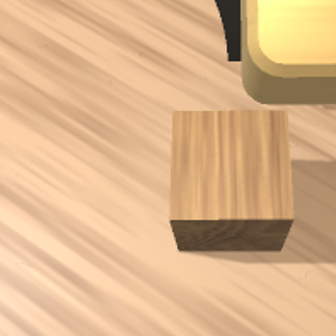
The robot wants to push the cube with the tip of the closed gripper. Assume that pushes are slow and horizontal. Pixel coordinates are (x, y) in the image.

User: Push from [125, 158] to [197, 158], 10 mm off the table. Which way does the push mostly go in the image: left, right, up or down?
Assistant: right

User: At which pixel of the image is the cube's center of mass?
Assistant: [229, 185]

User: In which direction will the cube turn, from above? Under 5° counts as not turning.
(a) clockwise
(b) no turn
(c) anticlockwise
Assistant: a
